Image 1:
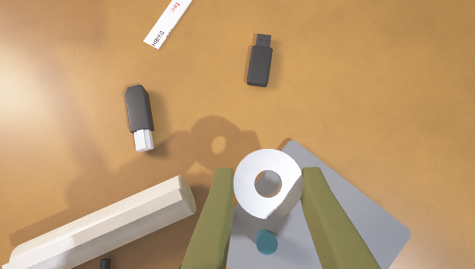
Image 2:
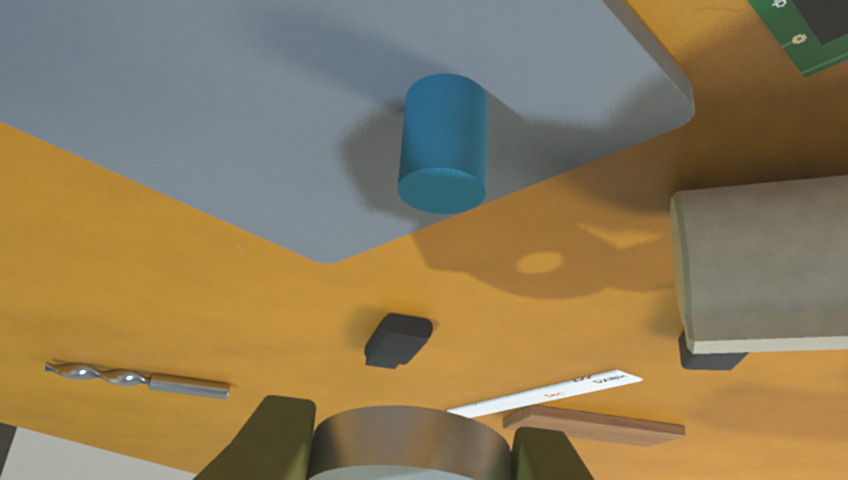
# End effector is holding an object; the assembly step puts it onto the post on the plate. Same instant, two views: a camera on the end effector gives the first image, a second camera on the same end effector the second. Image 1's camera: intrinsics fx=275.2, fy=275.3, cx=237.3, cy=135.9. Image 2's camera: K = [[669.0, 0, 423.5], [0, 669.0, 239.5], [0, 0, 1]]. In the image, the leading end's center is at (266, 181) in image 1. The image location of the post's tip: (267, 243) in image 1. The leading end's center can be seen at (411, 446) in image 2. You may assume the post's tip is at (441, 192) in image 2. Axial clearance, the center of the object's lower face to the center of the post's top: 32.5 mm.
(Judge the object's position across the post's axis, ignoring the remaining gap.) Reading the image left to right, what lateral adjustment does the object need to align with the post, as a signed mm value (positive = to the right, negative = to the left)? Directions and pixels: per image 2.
+2 mm
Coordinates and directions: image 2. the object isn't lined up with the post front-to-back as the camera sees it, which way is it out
back, away from the camera
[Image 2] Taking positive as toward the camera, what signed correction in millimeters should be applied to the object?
+38 mm
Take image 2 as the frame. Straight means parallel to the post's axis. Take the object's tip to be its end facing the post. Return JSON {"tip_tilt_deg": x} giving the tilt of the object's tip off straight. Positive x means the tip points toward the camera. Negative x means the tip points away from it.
{"tip_tilt_deg": -10}
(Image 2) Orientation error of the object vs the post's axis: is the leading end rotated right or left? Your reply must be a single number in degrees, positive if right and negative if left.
1
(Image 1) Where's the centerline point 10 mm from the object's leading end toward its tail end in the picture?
(268, 183)
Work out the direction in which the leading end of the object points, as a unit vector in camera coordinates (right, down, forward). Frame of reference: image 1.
[0.01, 0.03, 1.00]
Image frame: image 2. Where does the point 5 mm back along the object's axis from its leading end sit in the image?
(409, 472)
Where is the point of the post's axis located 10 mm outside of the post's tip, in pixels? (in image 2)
(438, 248)
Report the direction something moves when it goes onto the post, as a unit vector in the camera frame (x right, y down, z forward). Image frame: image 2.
[0.06, -0.89, 0.46]
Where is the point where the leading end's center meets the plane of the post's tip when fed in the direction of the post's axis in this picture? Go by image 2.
(422, 286)
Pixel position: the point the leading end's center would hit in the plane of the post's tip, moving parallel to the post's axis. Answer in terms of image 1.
(263, 183)
